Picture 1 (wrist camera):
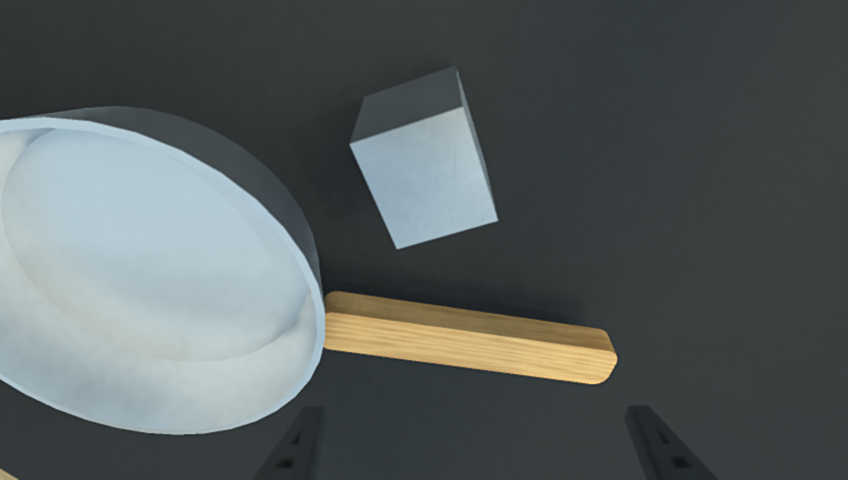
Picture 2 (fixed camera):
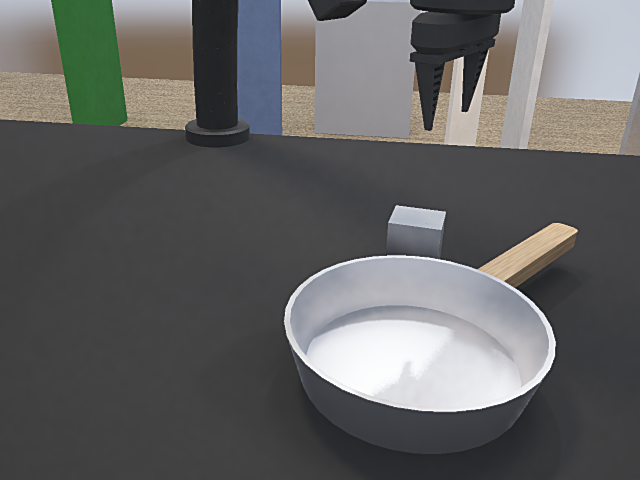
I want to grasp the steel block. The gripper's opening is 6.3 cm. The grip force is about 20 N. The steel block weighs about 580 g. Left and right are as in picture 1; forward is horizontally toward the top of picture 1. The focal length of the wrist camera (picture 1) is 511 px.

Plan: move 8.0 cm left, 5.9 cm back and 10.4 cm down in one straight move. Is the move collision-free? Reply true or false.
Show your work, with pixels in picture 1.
Path of the gripper's tip: (475, 412) to (269, 302)
Height above the table: 12.8 cm to 2.4 cm
After 13.2 cm, a finger hits the pan at (351, 315).
Answer: false

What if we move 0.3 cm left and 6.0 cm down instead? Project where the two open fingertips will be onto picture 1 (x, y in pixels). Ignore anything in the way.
(348, 250) and (552, 250)
